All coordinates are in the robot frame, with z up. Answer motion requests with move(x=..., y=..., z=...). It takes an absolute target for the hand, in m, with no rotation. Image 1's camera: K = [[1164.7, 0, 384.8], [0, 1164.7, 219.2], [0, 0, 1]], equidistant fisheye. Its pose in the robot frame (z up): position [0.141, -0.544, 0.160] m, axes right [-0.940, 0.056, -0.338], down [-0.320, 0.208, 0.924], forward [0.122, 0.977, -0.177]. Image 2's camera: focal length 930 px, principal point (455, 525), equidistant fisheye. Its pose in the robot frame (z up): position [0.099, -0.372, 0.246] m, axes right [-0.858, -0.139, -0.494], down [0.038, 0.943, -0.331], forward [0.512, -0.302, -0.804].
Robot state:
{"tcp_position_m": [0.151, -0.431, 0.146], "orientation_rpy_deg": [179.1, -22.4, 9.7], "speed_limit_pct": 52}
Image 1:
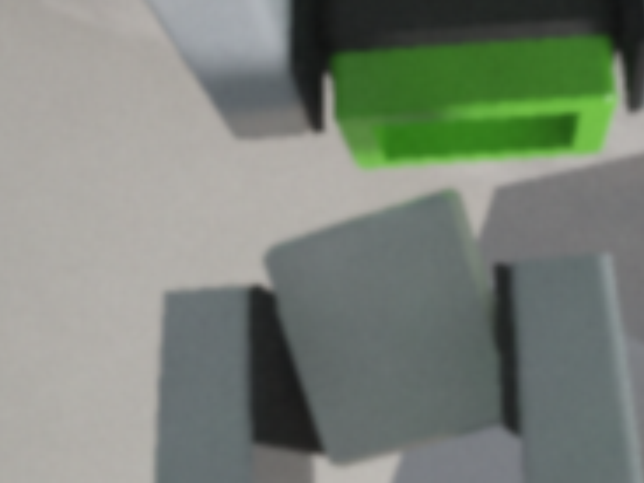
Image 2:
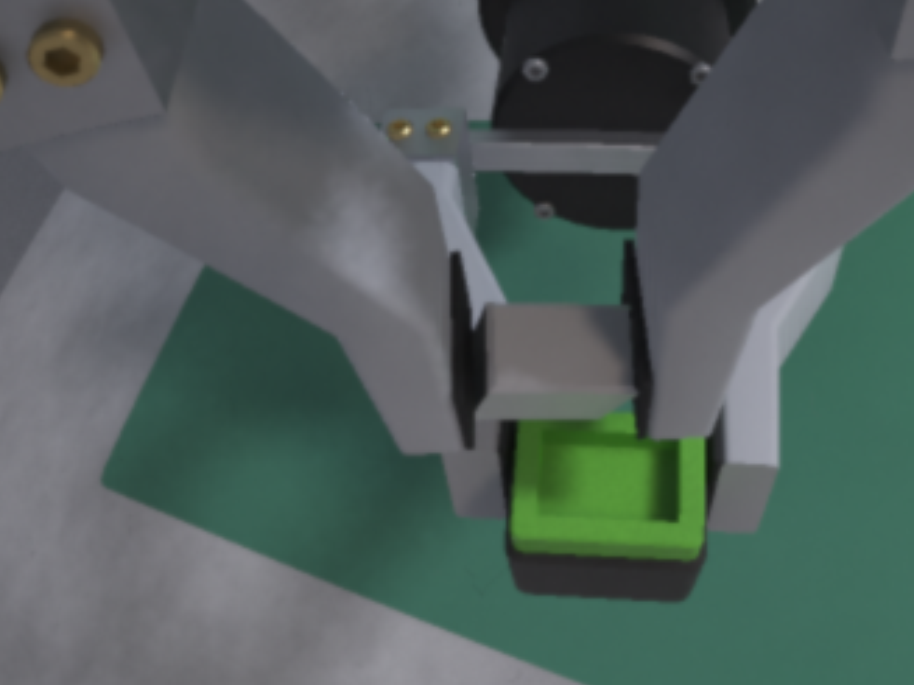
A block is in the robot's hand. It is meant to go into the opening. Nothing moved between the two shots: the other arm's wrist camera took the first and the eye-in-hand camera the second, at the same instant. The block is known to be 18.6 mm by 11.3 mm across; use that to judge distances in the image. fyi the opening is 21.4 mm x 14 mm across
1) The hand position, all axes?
[0.151, -0.431, 0.146]

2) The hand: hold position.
move(x=0.151, y=-0.431, z=0.146)
